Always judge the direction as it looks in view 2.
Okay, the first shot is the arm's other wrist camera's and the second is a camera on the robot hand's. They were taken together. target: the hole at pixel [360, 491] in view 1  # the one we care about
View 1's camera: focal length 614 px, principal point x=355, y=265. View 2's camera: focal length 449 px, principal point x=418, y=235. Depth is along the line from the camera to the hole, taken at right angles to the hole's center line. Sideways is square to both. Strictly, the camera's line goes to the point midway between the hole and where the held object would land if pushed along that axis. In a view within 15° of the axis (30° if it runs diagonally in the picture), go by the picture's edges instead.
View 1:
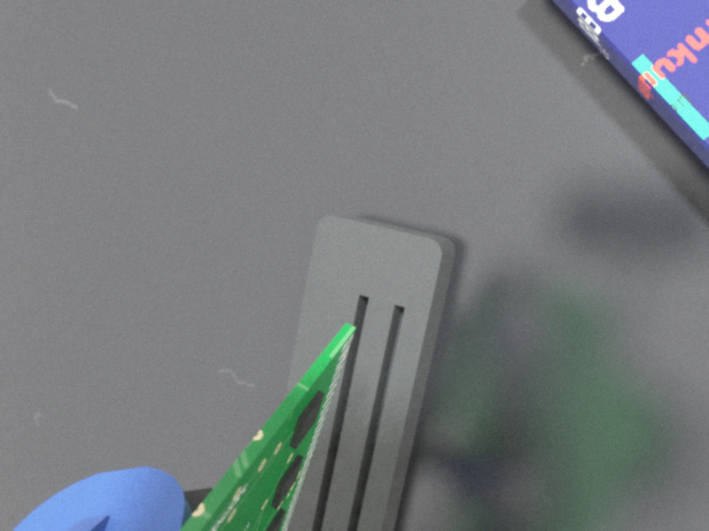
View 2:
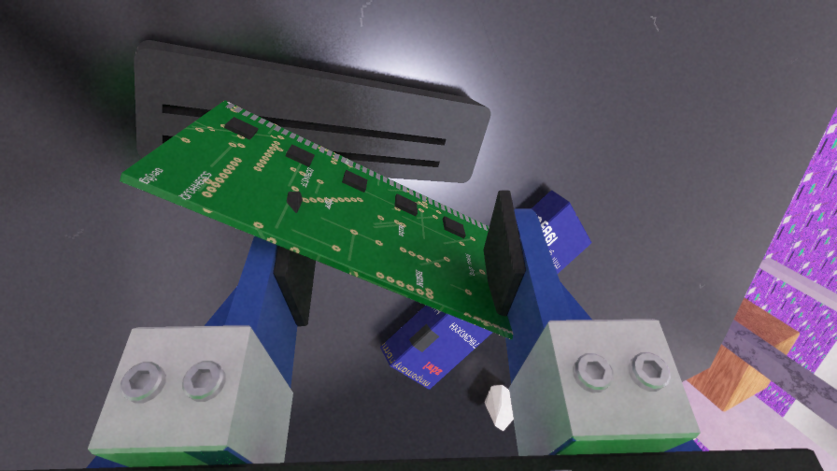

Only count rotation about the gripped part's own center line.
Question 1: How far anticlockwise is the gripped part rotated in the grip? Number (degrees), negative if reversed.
-28
